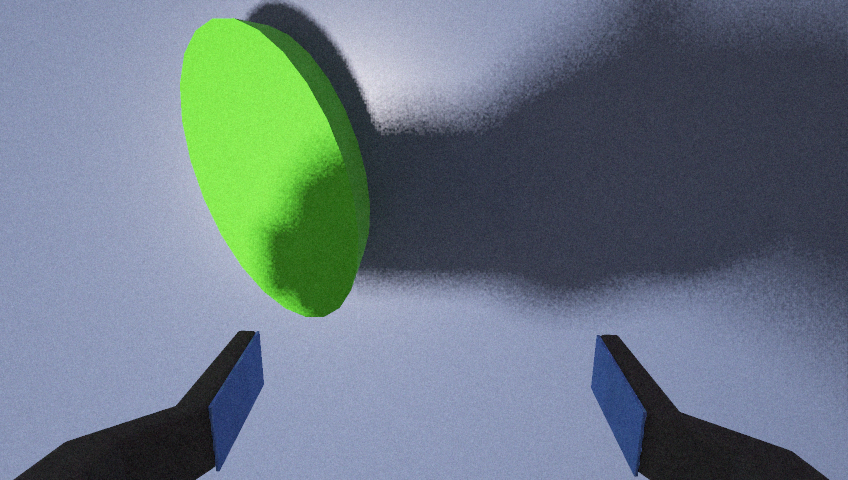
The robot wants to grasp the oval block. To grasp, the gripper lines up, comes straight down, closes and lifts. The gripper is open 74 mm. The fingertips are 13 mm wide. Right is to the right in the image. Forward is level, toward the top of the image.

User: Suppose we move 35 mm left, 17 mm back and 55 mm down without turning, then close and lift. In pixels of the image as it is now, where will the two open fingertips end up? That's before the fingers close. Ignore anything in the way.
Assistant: (207, 320) and (434, 323)

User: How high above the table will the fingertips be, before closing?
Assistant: 9 mm

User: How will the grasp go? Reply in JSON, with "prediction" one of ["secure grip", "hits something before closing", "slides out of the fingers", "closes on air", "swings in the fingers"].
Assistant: {"prediction": "closes on air"}

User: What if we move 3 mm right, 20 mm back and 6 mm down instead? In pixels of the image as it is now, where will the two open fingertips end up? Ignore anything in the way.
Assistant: (290, 418) and (592, 422)

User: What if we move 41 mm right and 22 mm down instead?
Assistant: (441, 315) and (727, 318)
